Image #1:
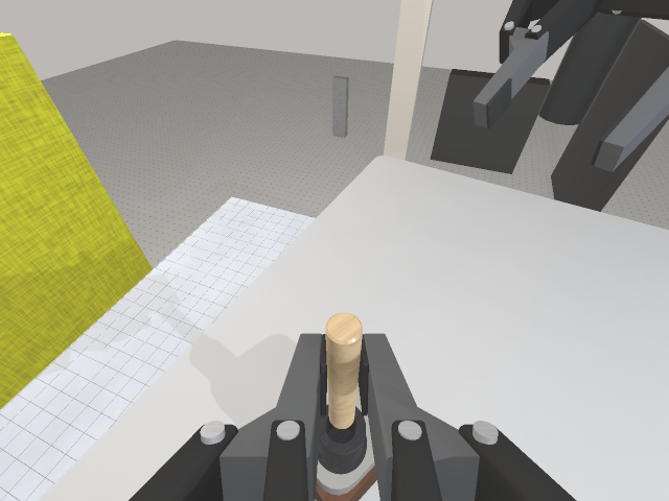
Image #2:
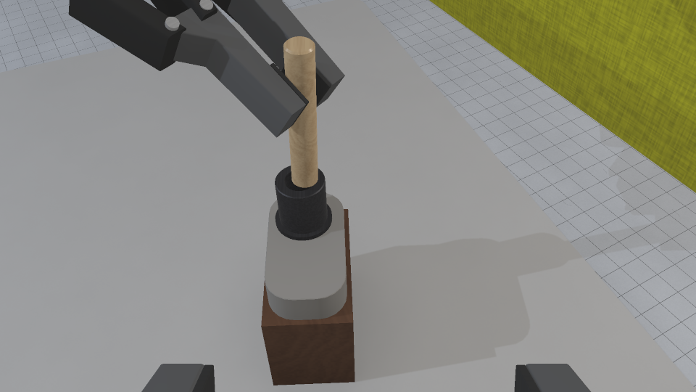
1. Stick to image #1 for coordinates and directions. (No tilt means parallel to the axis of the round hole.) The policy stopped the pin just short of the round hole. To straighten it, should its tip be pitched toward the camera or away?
Its tip should be pitched away from the camera.

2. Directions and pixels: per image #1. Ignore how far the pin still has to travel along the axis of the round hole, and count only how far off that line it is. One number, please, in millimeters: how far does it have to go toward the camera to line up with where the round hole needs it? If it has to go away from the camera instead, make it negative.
+3.2 mm

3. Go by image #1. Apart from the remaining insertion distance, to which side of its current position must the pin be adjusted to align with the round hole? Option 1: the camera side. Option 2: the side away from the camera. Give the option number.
1
